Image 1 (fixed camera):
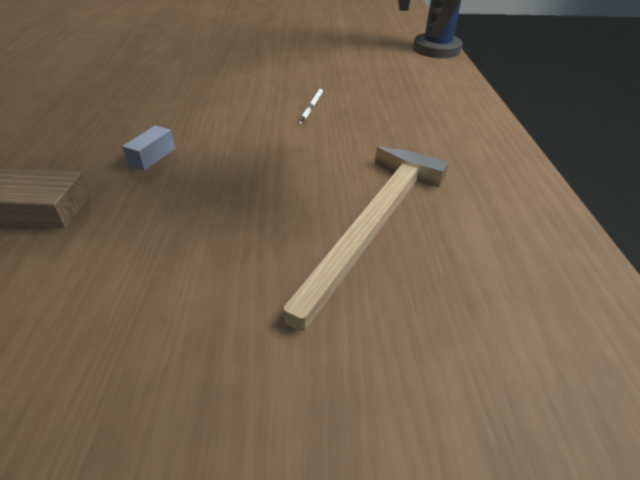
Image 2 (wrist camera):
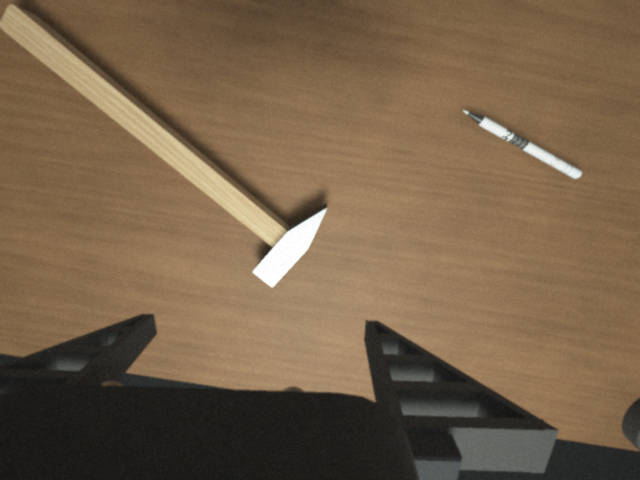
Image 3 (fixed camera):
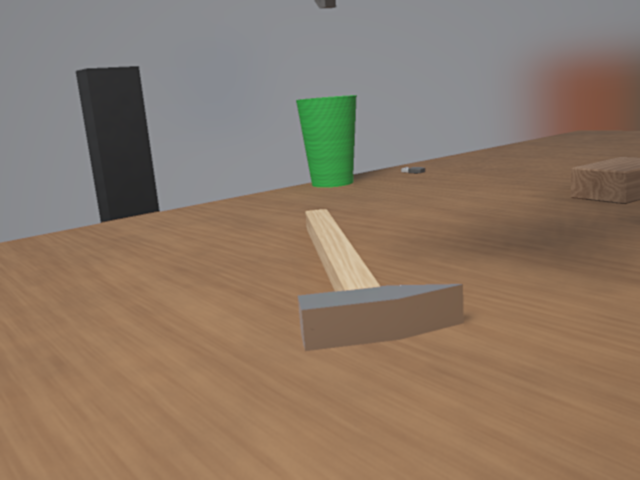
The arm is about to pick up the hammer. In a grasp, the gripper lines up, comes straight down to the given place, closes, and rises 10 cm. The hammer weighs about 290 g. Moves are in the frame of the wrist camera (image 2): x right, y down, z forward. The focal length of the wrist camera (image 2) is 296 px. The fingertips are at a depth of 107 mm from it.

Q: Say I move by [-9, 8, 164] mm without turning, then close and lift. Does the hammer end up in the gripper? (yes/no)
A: no
